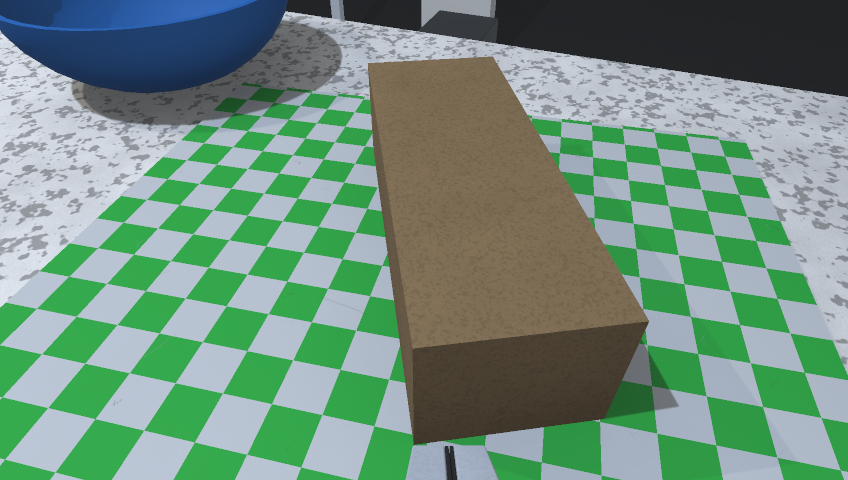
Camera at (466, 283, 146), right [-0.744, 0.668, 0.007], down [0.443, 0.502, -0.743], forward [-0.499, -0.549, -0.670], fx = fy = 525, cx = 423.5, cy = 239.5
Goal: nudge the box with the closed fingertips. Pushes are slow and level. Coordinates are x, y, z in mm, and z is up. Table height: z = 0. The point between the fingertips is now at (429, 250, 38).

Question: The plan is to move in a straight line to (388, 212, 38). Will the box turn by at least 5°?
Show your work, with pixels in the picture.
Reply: The push goes from (448, 470) to (459, 277).
In the picture, it goes mostly up.
The center of mass is at (462, 205). Projected to the push's height, it's at (464, 174).
The push's line passes through the center of mass.
Pushing up, through the center of mass, slides it with almost no turn.
Answer: No.

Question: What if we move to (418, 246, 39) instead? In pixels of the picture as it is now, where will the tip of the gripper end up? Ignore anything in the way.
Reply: (473, 420)

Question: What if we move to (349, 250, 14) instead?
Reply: (628, 336)

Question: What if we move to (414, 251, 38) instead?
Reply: (499, 429)
